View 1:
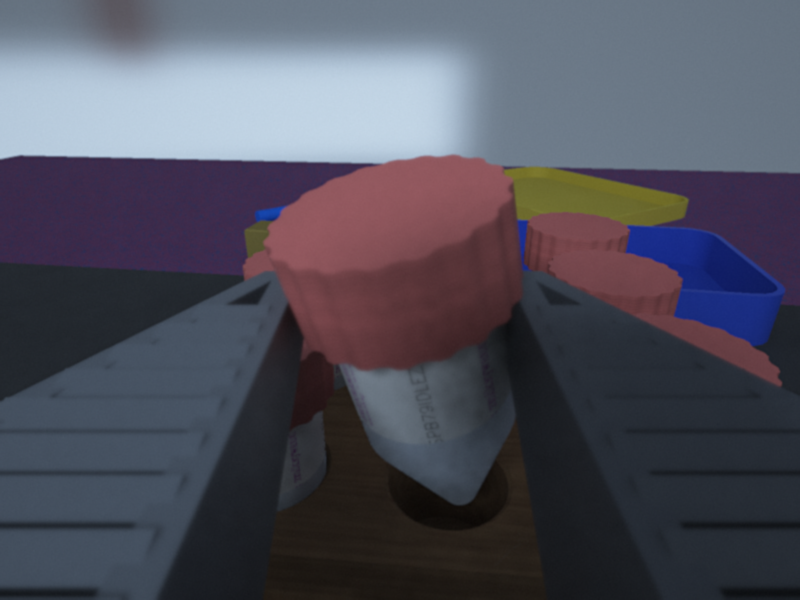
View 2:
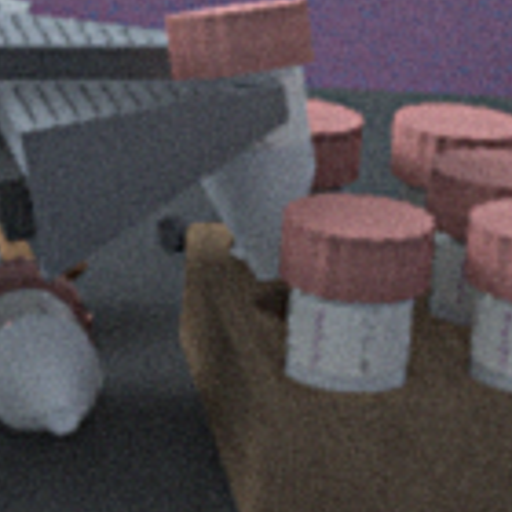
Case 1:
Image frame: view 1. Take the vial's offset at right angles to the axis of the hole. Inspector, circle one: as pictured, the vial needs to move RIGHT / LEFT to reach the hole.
Left
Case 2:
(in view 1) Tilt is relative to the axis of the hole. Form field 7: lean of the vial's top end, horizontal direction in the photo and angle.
Left, 11°
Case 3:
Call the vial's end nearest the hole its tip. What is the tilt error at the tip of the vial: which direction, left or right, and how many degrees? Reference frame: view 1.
Right, 11°
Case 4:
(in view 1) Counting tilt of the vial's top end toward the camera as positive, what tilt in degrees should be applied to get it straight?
-11°
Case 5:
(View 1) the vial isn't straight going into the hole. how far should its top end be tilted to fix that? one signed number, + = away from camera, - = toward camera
+11°
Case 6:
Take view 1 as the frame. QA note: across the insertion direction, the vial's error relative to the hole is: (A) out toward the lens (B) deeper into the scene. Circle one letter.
A
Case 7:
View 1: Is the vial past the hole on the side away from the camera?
No
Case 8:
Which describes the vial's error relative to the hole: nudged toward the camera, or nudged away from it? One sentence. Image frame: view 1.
It's nudged toward the camera.
